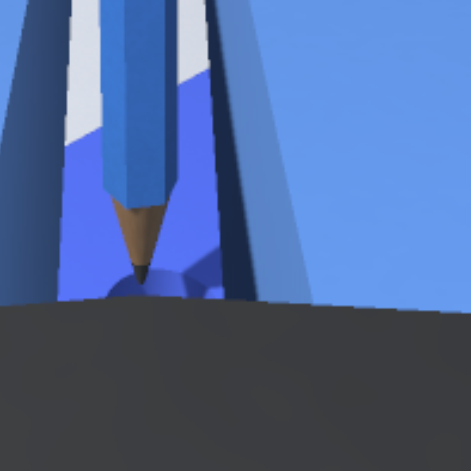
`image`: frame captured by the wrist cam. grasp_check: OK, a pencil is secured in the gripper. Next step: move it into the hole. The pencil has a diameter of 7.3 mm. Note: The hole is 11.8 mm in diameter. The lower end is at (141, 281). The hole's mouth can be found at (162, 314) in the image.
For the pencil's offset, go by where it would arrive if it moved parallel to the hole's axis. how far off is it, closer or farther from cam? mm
farther, 1 mm

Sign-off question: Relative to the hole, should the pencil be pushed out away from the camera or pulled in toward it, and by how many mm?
In toward the camera, 1 mm

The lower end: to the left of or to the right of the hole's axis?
Left

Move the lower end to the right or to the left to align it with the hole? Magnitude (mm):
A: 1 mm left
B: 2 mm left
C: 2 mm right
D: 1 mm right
C

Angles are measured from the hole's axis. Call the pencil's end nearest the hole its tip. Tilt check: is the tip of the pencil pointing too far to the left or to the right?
right

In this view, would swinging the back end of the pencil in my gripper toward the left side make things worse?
Yes

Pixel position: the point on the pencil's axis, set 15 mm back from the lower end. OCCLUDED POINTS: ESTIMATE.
(140, 155)

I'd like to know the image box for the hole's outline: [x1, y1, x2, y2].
[102, 269, 222, 362]

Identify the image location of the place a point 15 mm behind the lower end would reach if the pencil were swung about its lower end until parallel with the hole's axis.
(154, 156)

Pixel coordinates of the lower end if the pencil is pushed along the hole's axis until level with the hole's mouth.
(139, 299)
